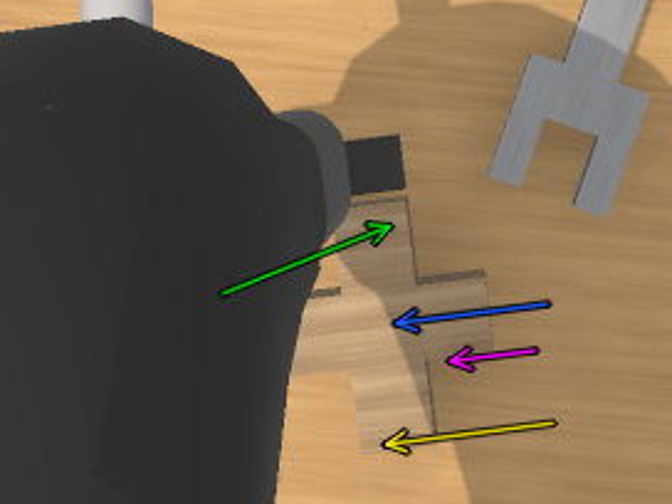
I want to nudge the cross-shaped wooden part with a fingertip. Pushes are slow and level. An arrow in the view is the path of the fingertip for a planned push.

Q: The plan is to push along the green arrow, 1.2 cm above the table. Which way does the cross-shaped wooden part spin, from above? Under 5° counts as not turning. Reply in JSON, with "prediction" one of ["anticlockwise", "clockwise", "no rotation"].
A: {"prediction": "clockwise"}
